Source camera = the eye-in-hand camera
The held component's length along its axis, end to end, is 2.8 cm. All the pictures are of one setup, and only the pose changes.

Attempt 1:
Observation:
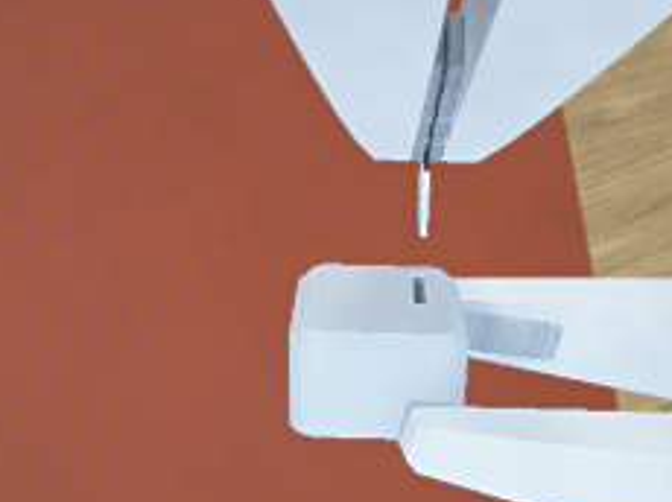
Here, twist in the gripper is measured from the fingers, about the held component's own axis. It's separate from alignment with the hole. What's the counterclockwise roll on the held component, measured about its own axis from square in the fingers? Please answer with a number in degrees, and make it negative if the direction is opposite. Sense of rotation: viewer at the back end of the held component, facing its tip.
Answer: 0
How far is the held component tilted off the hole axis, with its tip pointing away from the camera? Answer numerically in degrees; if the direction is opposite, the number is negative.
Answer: 0
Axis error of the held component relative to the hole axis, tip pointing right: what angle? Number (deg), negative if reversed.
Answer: 0
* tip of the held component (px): (422, 224)
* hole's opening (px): (418, 288)
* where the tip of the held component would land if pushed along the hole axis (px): (418, 288)

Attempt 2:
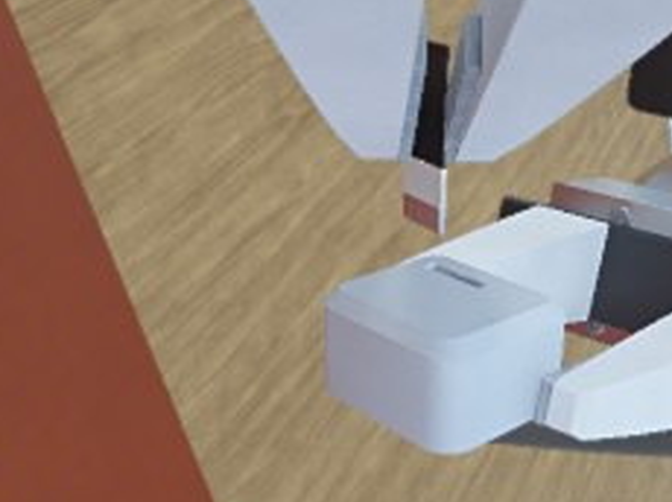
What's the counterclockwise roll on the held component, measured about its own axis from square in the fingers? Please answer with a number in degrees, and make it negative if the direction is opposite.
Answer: 31
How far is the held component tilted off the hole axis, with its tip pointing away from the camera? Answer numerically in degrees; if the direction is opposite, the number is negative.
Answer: 0
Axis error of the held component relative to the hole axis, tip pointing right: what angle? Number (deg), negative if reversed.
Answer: 0
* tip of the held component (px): (423, 225)
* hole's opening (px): (456, 275)
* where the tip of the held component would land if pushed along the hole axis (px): (422, 265)

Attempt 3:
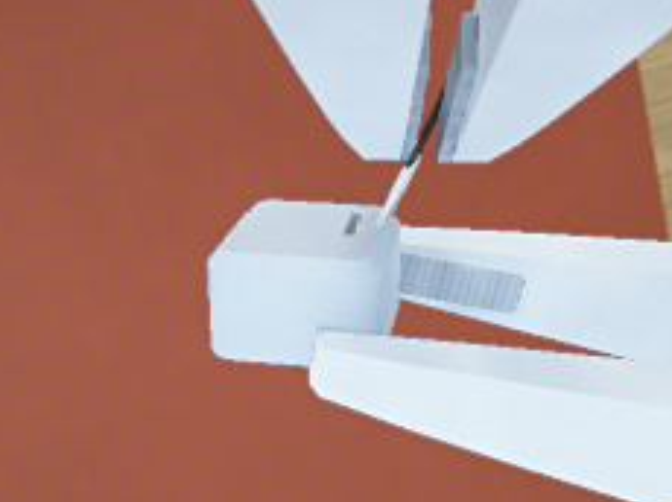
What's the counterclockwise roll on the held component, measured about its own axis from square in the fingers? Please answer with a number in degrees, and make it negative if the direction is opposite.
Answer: -14
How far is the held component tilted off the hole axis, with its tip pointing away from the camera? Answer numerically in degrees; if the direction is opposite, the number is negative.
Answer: 3
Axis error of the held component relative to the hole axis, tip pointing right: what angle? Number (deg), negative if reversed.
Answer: -23
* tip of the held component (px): (385, 217)
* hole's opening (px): (353, 222)
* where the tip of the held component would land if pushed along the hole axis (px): (385, 228)
